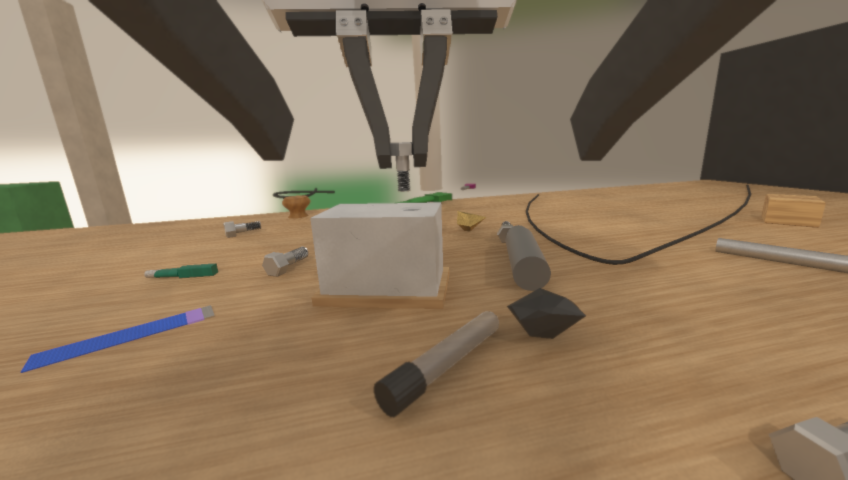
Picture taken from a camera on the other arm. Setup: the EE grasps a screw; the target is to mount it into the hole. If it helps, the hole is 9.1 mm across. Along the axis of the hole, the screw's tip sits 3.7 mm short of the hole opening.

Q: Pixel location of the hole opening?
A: [411, 208]
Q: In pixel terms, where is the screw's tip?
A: [404, 190]
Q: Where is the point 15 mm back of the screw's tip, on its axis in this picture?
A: [402, 164]
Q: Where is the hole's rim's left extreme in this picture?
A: [402, 209]
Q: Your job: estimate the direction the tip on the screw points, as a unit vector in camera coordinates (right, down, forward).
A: [0.04, 0.97, 0.26]
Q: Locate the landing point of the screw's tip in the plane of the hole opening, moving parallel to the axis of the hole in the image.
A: [404, 197]
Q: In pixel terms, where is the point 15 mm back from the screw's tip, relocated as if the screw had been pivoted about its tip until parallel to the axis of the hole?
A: [402, 164]
